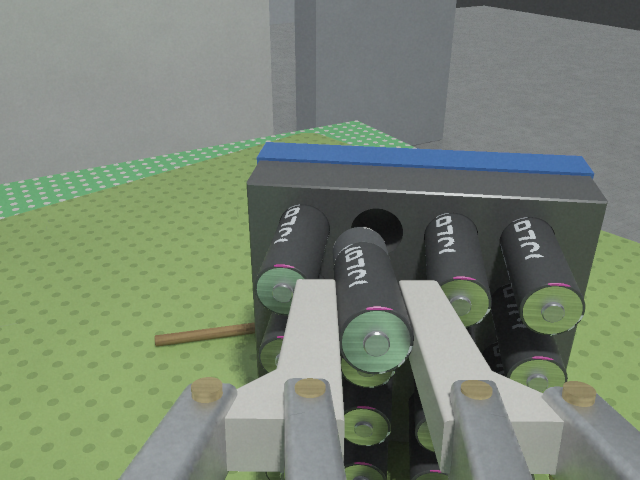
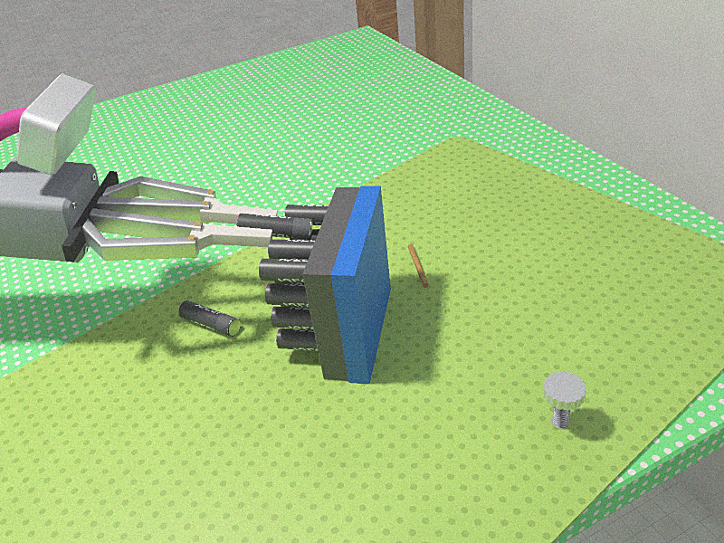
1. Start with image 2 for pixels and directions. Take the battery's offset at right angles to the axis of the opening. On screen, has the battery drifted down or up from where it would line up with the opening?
Up
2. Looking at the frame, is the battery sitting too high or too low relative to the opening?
Too high
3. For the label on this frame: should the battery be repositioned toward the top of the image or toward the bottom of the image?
Bottom
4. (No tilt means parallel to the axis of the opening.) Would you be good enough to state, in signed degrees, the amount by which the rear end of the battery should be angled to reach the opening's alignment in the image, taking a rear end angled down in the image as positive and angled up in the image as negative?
+3°
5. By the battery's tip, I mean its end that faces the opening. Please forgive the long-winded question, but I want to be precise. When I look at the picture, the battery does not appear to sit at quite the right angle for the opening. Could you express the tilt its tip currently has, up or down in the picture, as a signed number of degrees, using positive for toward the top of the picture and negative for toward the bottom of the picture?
-3°
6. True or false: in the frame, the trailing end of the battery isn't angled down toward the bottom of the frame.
True
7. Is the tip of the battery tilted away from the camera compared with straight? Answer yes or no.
yes
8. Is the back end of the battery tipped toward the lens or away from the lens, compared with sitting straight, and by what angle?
Toward the lens, 12°
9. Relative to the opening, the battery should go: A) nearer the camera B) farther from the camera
A
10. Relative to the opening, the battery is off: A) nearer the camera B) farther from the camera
B
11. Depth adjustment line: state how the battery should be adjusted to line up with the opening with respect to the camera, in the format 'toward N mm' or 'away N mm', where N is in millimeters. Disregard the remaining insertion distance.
toward 3.4 mm
